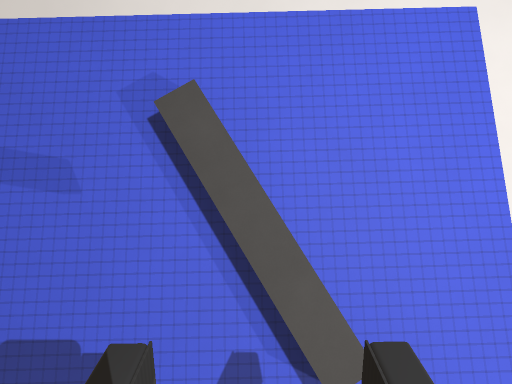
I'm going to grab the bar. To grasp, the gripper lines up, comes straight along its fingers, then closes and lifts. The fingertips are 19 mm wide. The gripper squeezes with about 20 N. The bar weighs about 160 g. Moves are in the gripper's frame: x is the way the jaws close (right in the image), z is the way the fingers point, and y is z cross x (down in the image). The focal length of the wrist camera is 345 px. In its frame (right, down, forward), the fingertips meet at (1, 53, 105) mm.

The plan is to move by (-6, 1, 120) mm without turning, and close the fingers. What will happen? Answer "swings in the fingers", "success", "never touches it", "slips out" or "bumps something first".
bumps something first

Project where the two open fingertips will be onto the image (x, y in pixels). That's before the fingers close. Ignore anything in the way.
(198, 230) and (296, 230)
